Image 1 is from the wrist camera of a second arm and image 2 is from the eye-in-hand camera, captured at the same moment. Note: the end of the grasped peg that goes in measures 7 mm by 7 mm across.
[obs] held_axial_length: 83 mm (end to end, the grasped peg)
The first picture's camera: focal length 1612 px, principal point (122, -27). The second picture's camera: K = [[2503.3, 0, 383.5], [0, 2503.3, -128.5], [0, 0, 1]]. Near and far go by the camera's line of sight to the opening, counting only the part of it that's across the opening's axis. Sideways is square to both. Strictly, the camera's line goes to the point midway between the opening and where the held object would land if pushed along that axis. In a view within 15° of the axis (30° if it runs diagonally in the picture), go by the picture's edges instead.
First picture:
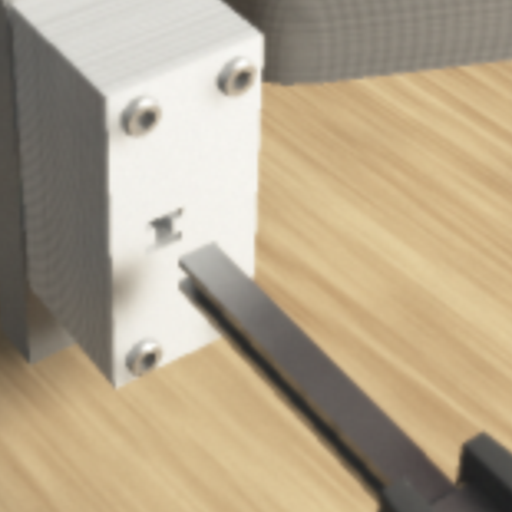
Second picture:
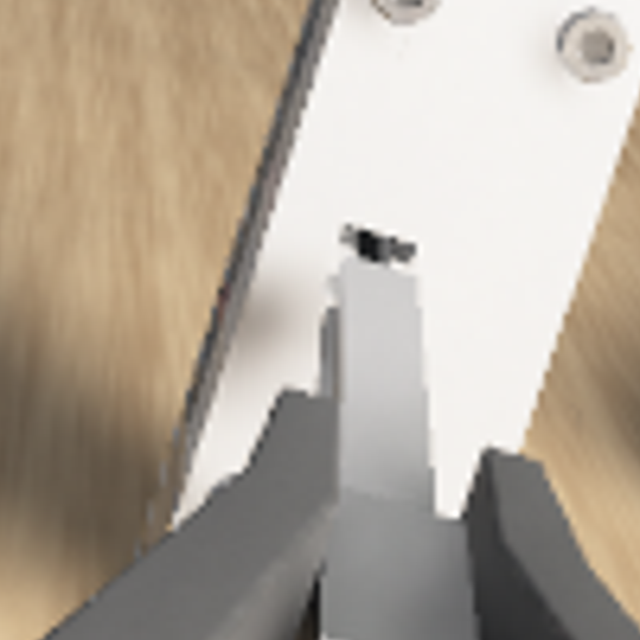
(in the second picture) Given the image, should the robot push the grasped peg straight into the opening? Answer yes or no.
Yes. It's lined up and straight, so slide it straight in.
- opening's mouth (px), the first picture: (164, 231)
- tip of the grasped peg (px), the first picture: (195, 264)
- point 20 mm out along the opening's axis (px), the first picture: (235, 304)
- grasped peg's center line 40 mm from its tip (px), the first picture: (353, 429)
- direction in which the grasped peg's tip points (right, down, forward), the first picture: [-0.53, -0.46, 0.71]
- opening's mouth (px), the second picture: (369, 269)
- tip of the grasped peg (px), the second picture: (369, 300)
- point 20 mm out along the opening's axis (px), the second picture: (371, 338)
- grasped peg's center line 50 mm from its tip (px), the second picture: (372, 517)
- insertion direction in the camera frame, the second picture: [-0.01, -0.14, 0.99]
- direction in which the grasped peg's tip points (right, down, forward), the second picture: [-0.01, -0.14, 0.99]
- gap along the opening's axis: 0.009 m
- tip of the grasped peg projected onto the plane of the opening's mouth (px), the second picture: (368, 270)
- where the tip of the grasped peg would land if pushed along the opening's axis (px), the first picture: (163, 231)
